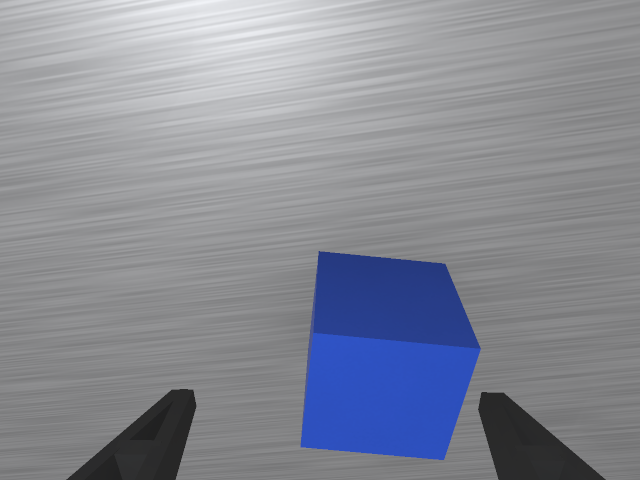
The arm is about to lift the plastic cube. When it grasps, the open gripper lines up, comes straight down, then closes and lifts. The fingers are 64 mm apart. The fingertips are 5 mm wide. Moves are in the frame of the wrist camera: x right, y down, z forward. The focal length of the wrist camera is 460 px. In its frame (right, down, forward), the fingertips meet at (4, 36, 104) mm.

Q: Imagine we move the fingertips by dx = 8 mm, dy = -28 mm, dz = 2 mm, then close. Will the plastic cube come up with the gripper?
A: No

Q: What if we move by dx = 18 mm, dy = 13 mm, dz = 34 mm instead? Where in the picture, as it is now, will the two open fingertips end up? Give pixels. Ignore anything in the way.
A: (283, 401) and (498, 403)

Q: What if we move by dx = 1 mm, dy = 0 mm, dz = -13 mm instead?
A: (184, 419) and (508, 423)

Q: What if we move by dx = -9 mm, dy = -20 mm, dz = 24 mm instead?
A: (187, 295) and (417, 295)
